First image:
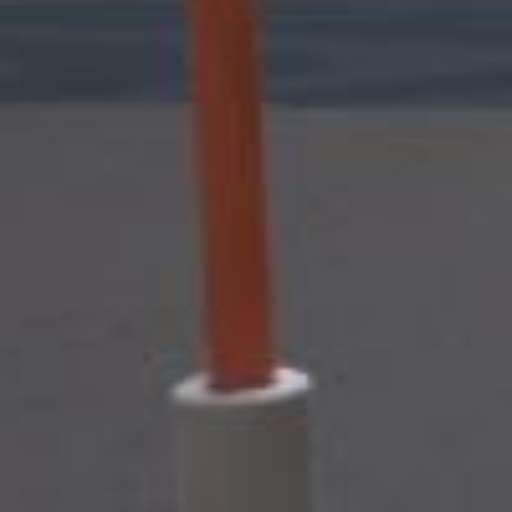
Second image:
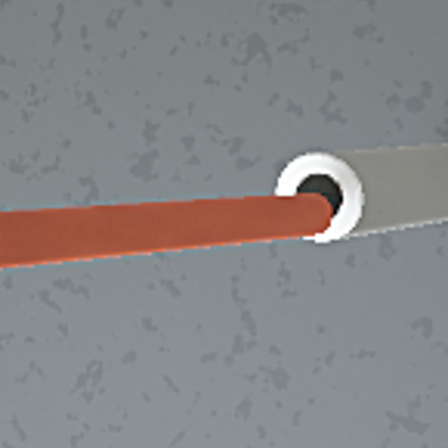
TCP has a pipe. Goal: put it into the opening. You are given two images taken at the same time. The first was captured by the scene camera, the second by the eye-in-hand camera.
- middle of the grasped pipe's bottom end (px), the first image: x=241, y=374
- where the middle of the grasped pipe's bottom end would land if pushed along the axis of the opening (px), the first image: x=241, y=377
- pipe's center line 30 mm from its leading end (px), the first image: x=224, y=61
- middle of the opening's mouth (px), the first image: x=241, y=383
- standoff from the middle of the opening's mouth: 0.2 mm
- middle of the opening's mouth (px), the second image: x=317, y=197

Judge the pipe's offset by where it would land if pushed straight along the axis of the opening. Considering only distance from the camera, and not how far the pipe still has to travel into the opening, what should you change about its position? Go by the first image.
Move it closer to the camera
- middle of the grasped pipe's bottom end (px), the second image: x=311, y=214
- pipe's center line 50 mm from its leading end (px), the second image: x=127, y=229
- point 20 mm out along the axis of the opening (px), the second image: x=253, y=204

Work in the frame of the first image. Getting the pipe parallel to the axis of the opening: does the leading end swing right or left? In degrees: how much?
right, 1°
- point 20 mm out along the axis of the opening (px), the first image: x=226, y=173
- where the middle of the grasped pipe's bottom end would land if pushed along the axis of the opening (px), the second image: x=312, y=214
